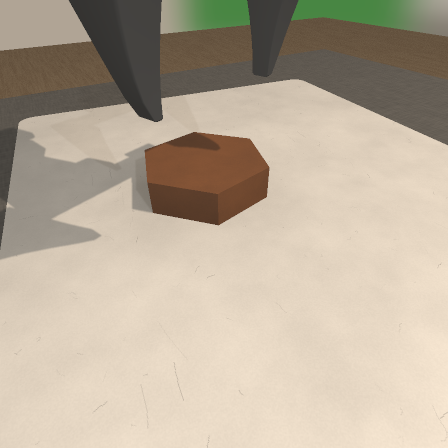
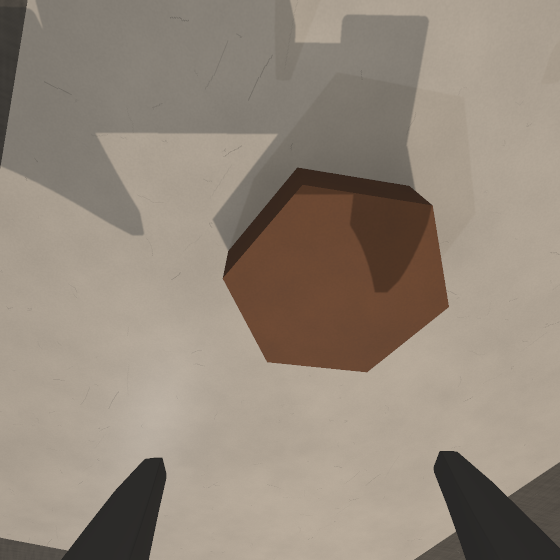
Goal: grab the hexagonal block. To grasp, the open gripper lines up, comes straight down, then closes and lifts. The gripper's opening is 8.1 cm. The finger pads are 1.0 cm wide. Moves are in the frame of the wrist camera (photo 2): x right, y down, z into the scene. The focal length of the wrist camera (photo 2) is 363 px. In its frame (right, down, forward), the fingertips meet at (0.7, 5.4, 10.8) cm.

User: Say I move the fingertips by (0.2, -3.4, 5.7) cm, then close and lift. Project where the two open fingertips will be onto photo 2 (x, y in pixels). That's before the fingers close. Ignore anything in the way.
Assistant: (208, 324) and (386, 322)

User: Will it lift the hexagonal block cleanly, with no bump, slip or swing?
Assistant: No.
